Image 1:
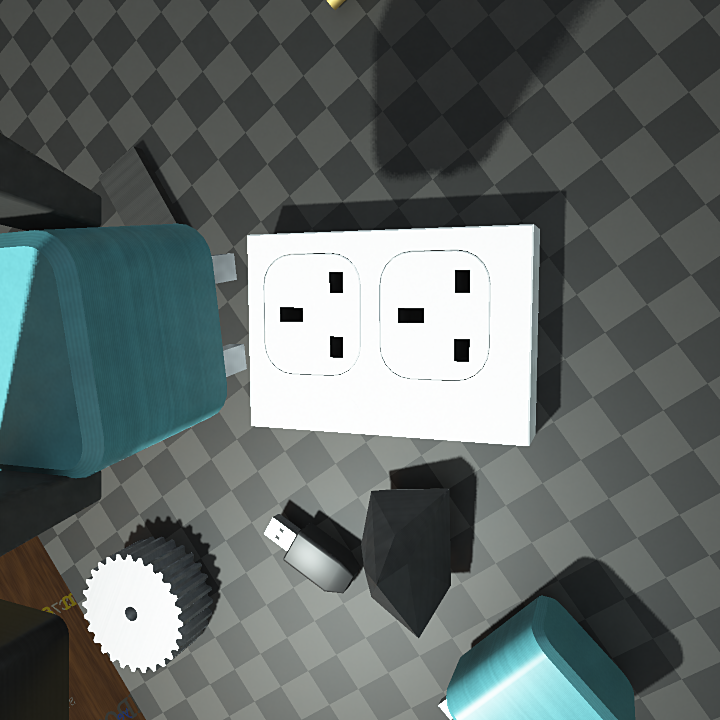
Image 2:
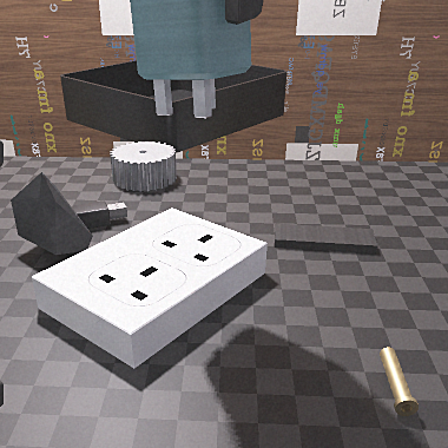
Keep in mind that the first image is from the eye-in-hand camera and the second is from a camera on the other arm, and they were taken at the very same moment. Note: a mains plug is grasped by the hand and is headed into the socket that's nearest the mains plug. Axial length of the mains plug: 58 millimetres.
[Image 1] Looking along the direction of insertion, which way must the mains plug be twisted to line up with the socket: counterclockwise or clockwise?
clockwise
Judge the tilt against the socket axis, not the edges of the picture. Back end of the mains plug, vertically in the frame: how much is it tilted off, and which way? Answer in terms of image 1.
7°, down
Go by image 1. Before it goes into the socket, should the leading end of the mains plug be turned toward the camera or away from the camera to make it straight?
away
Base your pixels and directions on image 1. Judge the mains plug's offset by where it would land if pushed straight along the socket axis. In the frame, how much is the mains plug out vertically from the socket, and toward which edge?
2.6 mm, toward the top edge
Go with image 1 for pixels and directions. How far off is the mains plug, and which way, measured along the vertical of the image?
2.6 mm toward the top
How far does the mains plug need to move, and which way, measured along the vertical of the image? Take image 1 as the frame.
2.6 mm toward the bottom
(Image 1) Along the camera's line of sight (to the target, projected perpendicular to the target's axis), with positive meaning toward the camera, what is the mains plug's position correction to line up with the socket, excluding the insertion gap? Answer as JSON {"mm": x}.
{"mm": -1.8}
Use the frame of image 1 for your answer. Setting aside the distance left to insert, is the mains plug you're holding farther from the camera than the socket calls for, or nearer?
Nearer
